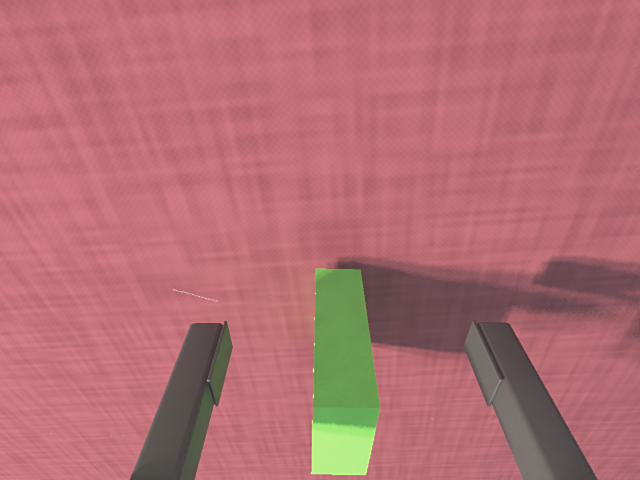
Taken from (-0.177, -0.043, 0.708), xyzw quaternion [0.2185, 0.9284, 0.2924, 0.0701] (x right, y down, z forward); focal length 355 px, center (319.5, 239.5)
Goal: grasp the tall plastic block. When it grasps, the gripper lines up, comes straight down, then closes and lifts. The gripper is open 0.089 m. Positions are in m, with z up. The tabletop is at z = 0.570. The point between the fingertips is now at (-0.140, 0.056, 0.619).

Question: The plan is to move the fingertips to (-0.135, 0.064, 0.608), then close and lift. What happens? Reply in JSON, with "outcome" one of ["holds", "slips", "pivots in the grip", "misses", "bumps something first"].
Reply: {"outcome": "holds"}

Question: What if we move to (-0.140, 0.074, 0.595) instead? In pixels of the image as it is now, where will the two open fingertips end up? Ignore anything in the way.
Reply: (263, 315) and (458, 314)

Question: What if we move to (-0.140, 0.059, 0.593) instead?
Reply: (246, 290) and (448, 290)
